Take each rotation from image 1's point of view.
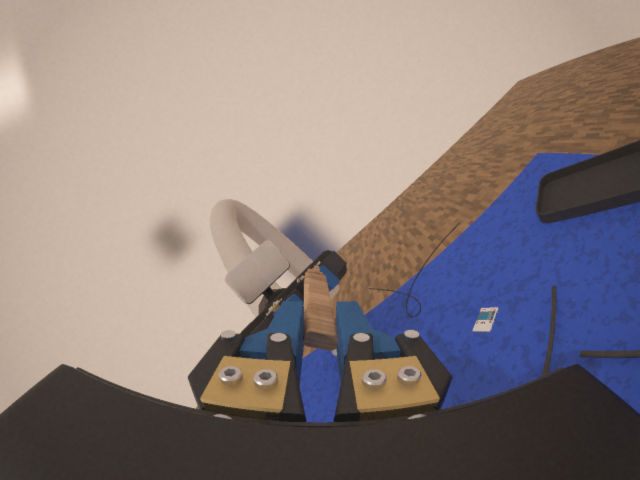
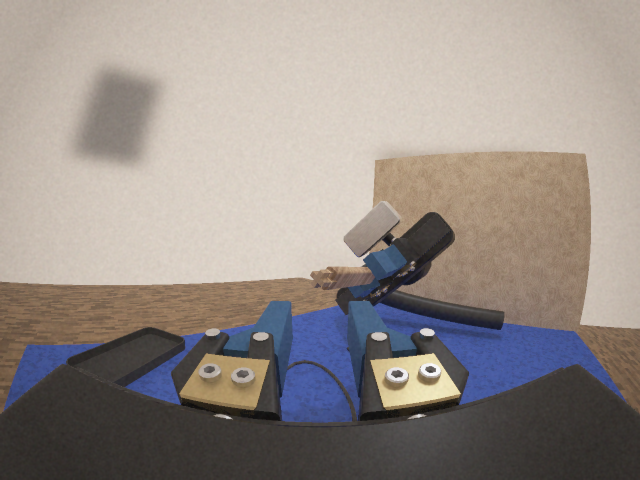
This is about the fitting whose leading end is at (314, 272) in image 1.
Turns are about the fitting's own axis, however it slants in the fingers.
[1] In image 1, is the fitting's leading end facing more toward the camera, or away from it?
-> away
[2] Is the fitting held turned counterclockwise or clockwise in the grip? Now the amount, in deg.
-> 16 degrees clockwise
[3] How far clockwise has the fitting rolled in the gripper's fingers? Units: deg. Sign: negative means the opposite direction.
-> 16
